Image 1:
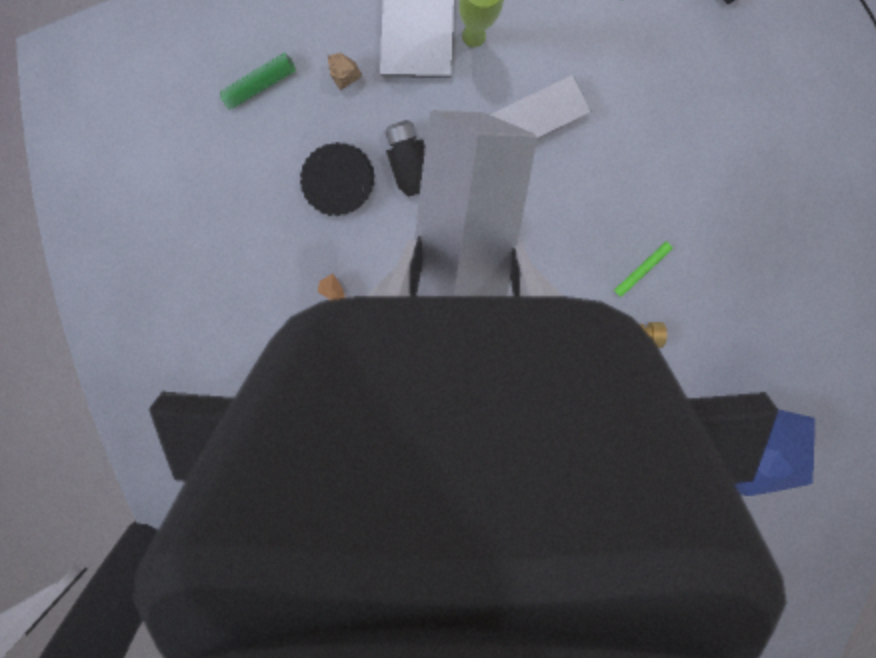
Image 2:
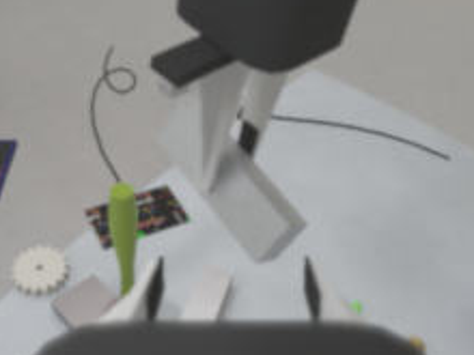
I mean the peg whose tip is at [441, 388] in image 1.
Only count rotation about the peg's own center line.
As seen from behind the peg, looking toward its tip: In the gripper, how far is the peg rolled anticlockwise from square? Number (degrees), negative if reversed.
30
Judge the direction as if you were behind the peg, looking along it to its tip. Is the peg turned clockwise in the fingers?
No
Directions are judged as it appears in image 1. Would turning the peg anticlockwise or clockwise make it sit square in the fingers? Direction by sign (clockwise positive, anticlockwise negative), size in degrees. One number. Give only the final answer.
30
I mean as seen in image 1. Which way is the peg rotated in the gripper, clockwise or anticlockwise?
Anticlockwise
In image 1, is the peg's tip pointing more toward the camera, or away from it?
Away
